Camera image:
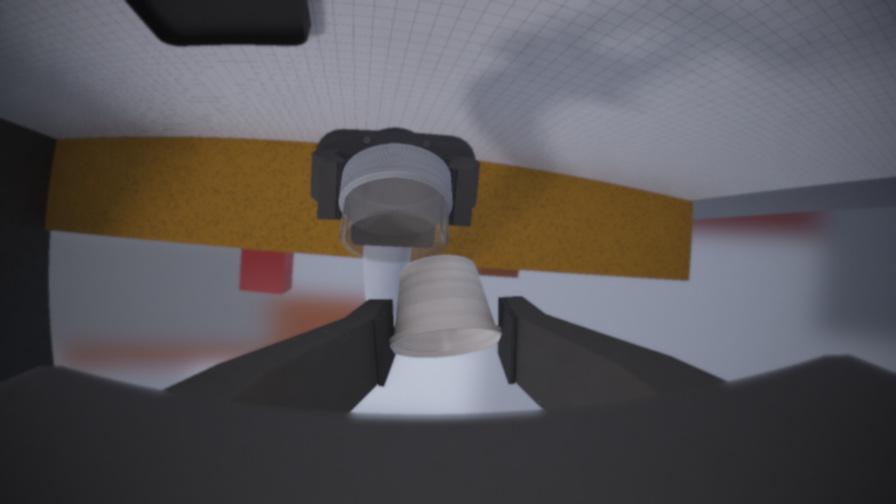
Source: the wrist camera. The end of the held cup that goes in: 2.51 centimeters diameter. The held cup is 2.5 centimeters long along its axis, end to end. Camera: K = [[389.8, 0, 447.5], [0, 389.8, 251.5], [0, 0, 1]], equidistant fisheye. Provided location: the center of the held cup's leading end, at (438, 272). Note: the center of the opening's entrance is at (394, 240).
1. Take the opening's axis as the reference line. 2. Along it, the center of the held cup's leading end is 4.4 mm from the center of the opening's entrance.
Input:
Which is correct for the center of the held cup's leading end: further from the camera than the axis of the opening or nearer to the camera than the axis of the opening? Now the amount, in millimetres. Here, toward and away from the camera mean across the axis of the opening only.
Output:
Further, 14.4 mm
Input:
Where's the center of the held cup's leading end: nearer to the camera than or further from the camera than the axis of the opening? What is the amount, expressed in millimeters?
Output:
Further, 14.4 mm
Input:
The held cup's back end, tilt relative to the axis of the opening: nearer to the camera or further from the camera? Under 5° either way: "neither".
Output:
neither
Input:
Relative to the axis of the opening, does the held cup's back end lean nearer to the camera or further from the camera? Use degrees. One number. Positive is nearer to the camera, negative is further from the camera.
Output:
1
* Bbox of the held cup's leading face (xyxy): [400, 255, 475, 287]
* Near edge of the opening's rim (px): (391, 213)
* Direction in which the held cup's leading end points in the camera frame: [-0.11, -0.88, 0.46]
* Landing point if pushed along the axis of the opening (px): (437, 260)
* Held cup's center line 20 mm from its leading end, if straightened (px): (440, 331)
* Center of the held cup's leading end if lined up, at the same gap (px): (394, 253)
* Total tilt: 4°
